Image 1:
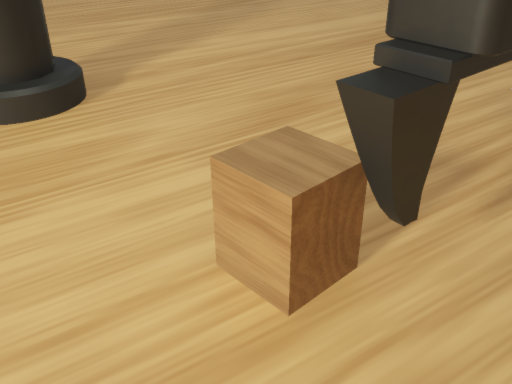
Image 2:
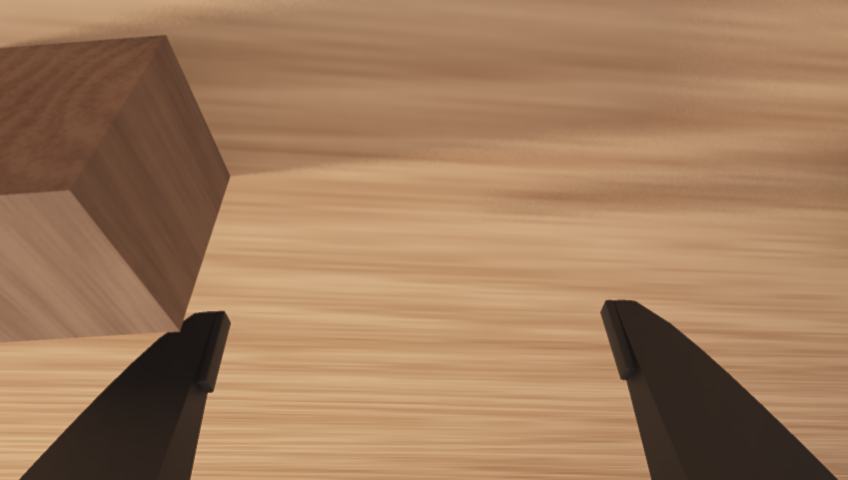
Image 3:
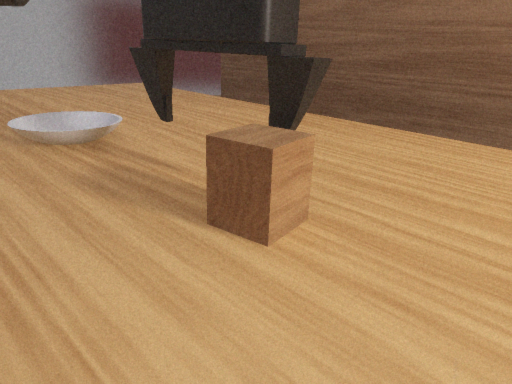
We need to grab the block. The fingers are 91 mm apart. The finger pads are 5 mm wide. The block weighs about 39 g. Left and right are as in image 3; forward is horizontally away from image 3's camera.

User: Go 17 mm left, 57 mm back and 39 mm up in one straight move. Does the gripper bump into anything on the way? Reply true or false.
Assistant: true
